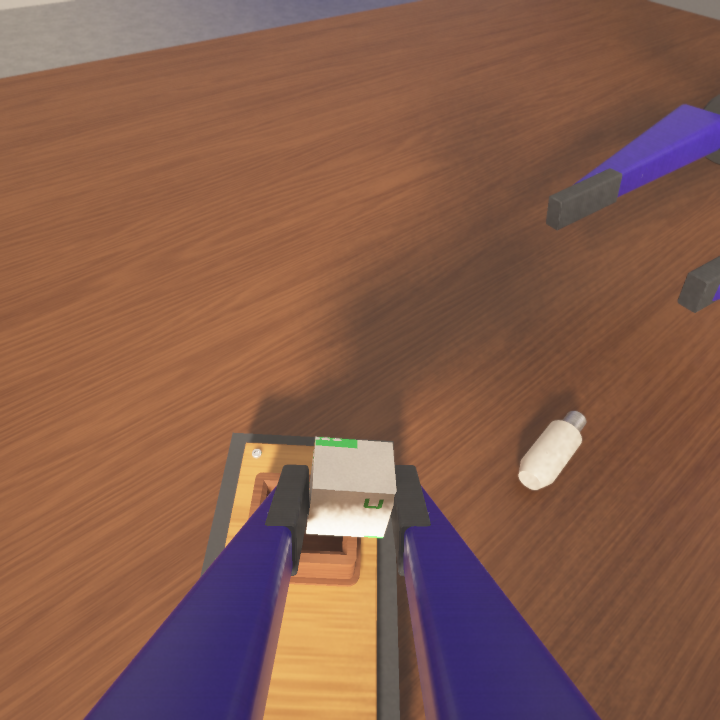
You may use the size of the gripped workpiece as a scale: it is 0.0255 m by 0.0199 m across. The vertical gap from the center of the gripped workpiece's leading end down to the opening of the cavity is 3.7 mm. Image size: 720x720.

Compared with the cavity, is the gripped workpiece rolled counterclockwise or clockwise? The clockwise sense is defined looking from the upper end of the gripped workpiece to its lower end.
Counterclockwise
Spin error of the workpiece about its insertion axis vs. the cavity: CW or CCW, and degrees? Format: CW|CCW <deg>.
CCW 2
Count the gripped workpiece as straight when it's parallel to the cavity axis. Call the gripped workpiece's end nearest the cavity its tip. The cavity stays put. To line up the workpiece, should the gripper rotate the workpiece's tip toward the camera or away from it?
Rotate the tip 7° away from the camera.
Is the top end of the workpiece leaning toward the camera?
No
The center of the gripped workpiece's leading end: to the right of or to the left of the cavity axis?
Right
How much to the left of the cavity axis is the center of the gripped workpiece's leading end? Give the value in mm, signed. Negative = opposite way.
-14.3
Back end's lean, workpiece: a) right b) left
a
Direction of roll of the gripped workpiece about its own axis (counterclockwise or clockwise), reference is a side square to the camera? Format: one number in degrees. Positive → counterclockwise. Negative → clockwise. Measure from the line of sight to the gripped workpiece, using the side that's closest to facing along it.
10
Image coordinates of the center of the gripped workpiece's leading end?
[344, 509]
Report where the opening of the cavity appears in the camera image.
[303, 515]
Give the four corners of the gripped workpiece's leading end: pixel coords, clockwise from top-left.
[309, 482], [379, 487], [382, 538], [306, 533]
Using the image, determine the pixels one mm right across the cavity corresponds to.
2.9
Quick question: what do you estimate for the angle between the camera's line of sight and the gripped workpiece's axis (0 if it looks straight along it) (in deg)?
33°
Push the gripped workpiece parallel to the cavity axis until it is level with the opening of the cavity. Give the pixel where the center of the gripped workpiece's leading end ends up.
[344, 514]
